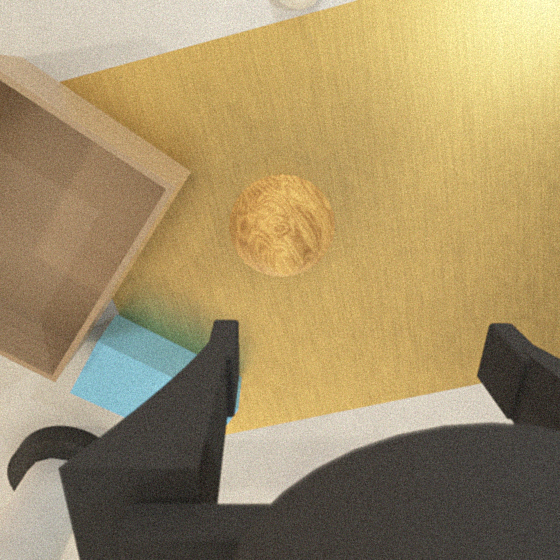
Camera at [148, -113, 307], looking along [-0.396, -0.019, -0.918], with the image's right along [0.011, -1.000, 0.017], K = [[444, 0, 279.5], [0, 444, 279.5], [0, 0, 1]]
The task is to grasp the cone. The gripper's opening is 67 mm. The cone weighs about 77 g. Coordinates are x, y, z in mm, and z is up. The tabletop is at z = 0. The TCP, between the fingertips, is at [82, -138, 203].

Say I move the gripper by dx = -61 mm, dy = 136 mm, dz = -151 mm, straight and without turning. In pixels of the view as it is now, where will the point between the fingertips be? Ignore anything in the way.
[97, 303]

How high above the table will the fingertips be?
52 mm

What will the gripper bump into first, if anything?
Nothing

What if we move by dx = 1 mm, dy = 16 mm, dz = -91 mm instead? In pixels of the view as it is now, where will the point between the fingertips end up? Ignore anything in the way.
[291, 240]

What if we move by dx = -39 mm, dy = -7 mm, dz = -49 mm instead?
[347, 367]
